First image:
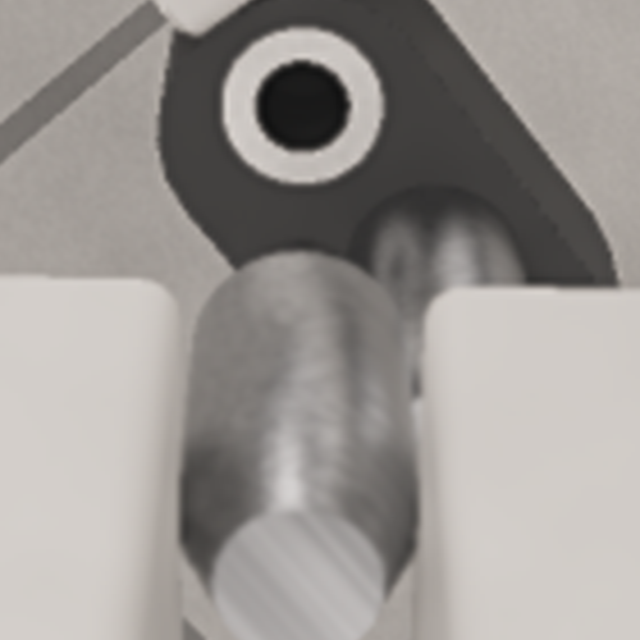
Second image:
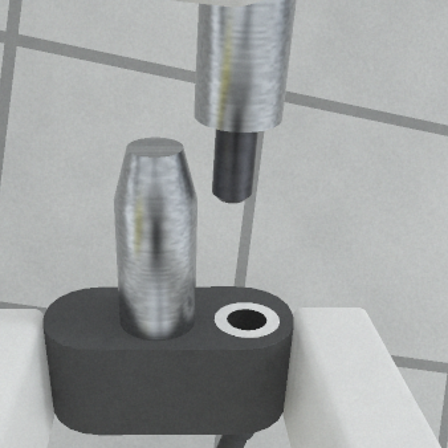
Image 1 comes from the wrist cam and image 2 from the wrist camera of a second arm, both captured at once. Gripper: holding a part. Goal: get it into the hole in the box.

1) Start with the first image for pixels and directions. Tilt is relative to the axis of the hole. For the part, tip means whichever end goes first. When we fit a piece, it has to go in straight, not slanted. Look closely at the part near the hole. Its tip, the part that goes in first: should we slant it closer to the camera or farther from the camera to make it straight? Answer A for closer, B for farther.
A
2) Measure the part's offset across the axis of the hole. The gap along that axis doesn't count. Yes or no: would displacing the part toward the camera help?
Yes
